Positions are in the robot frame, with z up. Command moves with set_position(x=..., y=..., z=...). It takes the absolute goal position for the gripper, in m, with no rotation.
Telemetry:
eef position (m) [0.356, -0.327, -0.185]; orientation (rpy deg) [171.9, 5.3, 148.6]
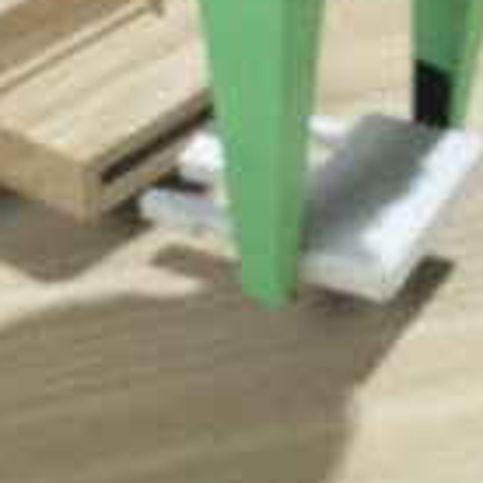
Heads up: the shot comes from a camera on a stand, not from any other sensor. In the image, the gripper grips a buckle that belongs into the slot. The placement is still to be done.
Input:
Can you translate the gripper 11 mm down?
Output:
set_position(x=0.356, y=-0.327, z=-0.196)
